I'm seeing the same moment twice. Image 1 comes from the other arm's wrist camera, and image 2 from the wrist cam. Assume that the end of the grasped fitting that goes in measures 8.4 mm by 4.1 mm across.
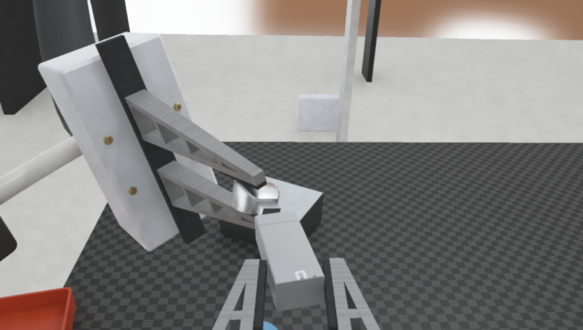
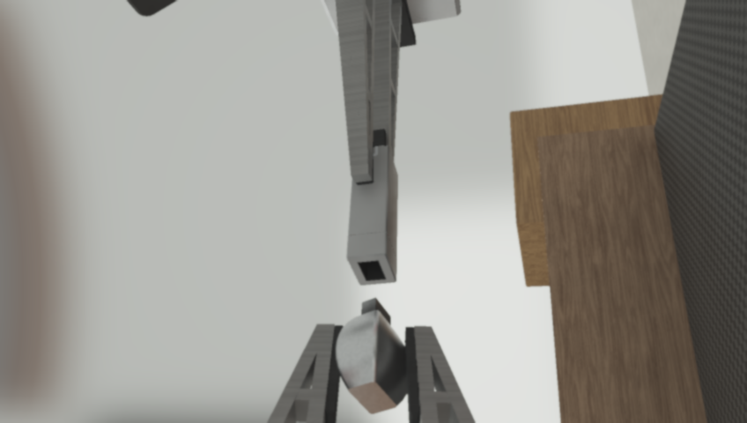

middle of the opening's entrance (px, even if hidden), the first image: (275, 224)
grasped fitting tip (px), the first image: (271, 212)
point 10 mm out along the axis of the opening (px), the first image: (270, 211)
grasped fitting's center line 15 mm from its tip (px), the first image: (256, 197)
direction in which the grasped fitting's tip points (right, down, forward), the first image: [0.46, 0.34, -0.82]
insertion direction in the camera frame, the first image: [0.23, 0.42, -0.88]
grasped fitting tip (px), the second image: (376, 308)
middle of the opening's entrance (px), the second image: (372, 271)
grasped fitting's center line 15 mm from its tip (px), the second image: (374, 355)
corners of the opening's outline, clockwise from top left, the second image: (358, 262), (377, 261), (385, 279), (366, 280)
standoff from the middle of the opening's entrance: 11.3 mm
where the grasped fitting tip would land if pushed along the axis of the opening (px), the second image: (378, 271)
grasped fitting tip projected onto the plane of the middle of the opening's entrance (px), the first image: (276, 228)

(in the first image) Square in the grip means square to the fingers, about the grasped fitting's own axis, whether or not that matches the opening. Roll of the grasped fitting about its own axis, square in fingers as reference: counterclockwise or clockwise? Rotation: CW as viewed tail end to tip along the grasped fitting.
counterclockwise

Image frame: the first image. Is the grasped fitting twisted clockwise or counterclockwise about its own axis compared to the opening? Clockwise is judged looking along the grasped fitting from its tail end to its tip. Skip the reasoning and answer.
counterclockwise

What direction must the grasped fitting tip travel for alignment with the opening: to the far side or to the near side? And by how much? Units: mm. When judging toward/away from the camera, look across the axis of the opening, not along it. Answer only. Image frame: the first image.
1.6 mm to the near side

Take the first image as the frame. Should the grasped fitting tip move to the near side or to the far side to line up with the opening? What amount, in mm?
1.6 mm to the near side

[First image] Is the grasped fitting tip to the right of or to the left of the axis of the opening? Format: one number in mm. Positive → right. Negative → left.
0.1

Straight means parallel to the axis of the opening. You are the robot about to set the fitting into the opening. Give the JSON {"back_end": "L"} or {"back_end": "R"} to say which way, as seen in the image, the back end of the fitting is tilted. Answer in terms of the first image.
{"back_end": "L"}

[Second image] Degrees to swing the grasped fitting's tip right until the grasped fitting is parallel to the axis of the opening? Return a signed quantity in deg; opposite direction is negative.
-1
